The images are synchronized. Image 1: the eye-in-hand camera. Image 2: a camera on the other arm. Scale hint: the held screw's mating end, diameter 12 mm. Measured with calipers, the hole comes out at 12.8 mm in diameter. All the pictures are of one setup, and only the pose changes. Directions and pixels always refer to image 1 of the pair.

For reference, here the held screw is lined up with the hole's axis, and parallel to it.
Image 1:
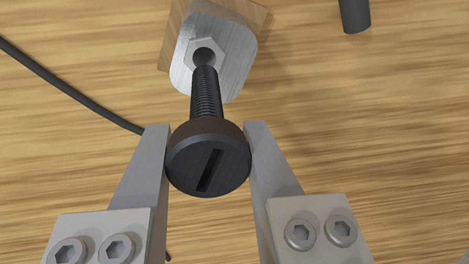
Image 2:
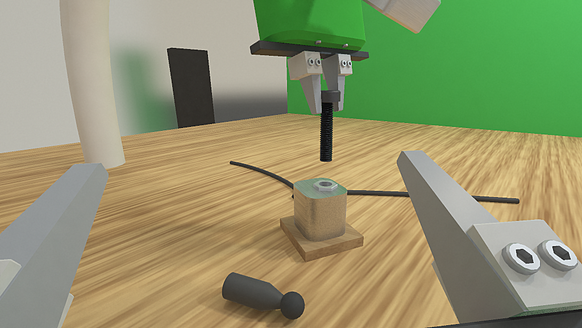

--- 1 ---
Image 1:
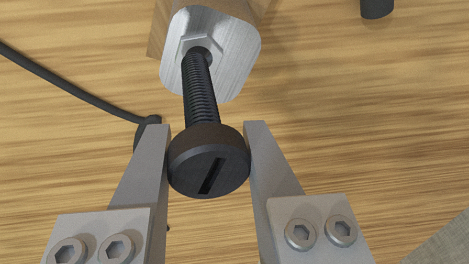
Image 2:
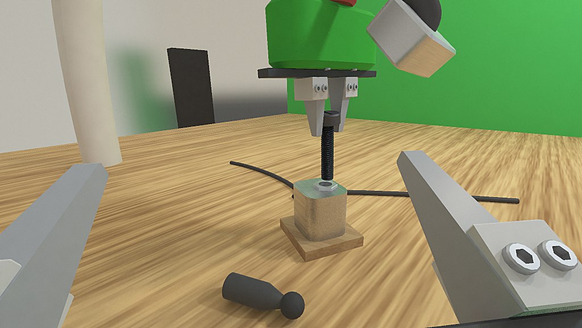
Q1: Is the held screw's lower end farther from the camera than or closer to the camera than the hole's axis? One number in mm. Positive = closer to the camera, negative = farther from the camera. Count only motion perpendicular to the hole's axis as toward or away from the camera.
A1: 0.3

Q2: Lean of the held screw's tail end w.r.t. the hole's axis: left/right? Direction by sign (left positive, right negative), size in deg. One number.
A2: -4

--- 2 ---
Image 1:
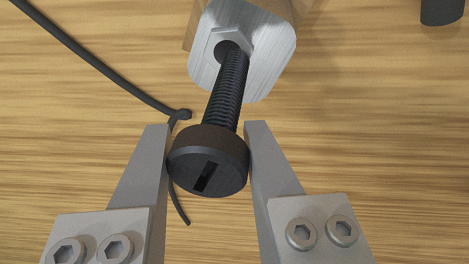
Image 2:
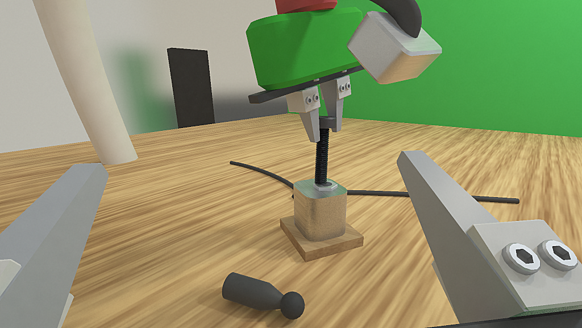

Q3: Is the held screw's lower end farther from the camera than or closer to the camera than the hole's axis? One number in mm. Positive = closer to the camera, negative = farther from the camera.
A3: -1.9

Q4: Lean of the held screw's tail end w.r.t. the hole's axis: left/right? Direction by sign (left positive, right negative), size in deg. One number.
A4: 3

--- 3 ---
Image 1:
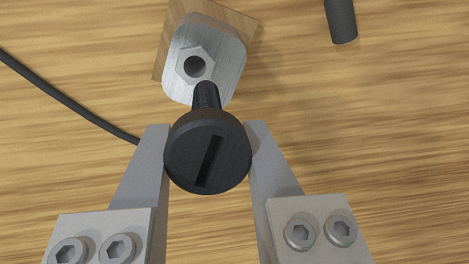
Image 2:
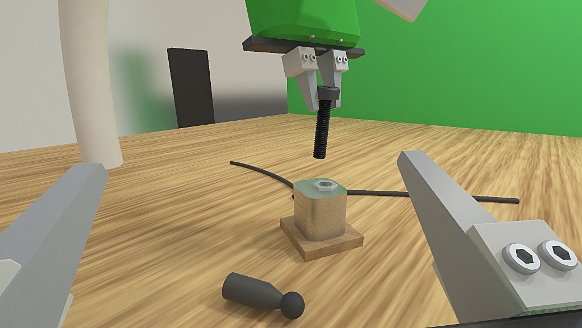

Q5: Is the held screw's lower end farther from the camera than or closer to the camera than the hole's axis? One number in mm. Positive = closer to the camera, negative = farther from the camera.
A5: -3.2

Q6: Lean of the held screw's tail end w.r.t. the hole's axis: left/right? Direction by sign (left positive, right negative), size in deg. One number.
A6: 1

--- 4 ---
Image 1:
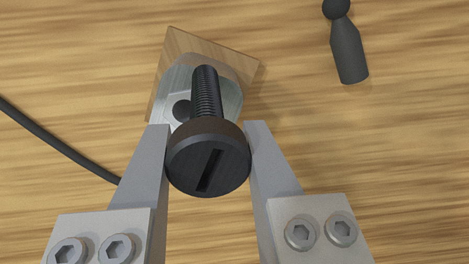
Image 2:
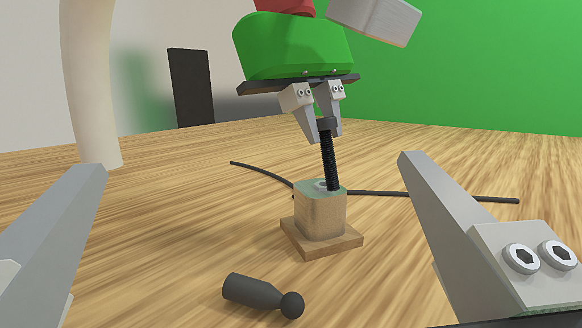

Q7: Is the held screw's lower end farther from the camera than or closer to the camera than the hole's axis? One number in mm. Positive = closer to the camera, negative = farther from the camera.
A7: 20.6

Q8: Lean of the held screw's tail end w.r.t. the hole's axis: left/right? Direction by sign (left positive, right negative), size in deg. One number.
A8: -5
